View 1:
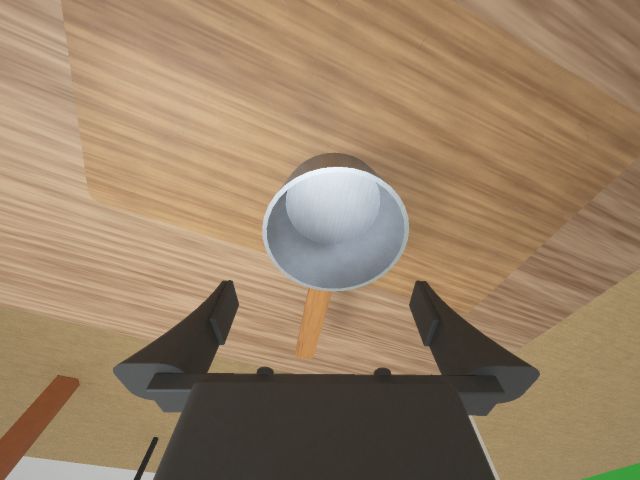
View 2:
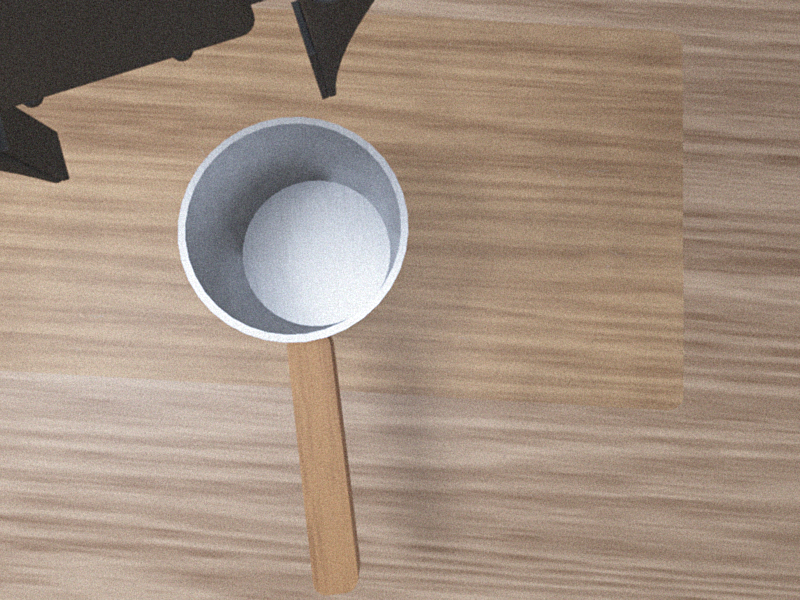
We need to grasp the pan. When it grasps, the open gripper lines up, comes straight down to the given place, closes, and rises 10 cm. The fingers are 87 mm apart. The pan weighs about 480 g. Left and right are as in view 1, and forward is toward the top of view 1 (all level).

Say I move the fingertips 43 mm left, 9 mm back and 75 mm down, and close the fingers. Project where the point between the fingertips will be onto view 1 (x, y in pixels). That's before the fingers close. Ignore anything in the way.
(268, 230)

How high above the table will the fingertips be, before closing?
72 mm

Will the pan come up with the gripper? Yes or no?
No
